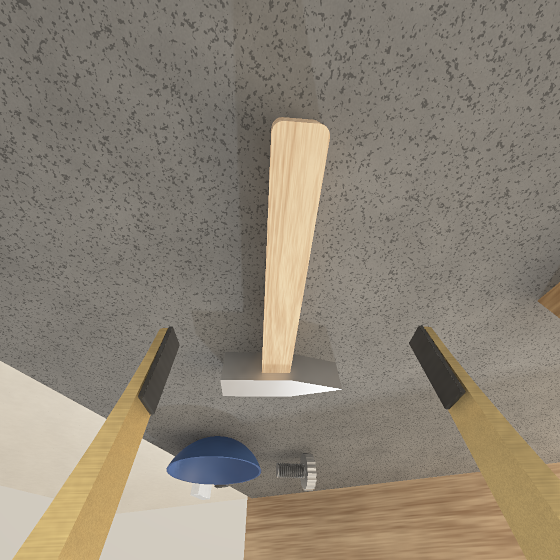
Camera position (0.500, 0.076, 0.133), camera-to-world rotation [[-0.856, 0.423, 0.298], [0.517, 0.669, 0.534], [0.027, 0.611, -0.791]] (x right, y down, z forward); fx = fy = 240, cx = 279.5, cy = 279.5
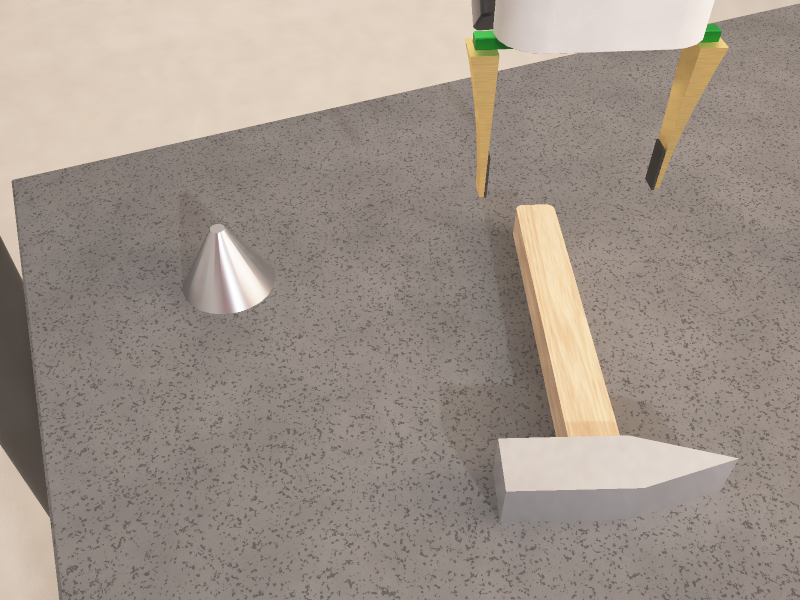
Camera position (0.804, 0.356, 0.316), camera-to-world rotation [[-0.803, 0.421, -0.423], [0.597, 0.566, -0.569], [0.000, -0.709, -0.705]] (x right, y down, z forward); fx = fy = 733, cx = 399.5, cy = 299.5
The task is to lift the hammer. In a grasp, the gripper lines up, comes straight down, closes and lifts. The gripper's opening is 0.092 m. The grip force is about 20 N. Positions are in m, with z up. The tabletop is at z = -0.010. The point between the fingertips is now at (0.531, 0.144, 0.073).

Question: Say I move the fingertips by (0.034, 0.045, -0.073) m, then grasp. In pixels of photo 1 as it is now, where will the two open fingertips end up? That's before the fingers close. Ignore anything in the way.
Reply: (218, 307) and (337, 307)

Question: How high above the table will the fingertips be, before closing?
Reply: 0.009 m

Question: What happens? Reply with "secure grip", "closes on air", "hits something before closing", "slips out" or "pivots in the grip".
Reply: pivots in the grip

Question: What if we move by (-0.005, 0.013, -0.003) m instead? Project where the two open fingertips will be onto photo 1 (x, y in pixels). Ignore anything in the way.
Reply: (211, 342) and (429, 341)

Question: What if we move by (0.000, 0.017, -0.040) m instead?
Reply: (222, 294) and (386, 294)

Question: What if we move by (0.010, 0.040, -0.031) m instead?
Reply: (232, 337) and (386, 336)

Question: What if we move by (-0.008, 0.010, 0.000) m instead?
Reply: (209, 341) and (438, 339)
